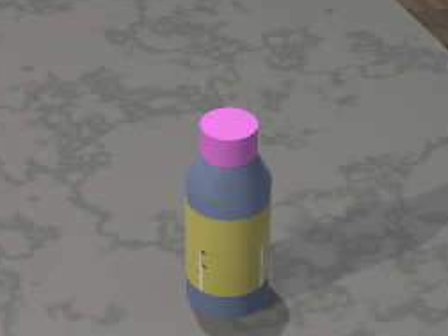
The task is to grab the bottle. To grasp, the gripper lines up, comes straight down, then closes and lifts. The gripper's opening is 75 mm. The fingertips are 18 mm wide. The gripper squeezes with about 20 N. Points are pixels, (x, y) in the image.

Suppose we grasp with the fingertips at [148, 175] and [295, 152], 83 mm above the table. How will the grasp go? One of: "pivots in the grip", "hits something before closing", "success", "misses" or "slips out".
success
